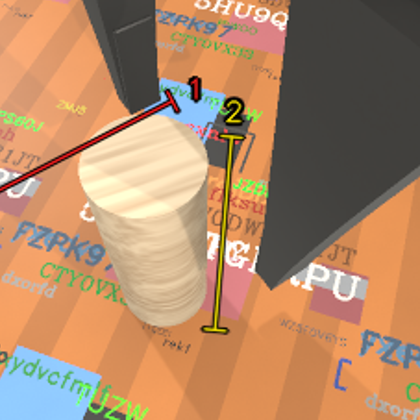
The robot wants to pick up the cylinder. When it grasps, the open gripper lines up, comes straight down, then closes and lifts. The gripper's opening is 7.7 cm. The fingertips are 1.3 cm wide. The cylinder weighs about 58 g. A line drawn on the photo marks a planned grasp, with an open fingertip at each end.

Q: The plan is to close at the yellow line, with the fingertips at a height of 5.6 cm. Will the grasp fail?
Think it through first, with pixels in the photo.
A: Open fingertips: [214, 329] and [231, 136]
Way in: clear.
The fingers overlap it by 3.5 cm from their tips.
They only catch its edge, so the first finger pushes it aside.
Answer: Yes
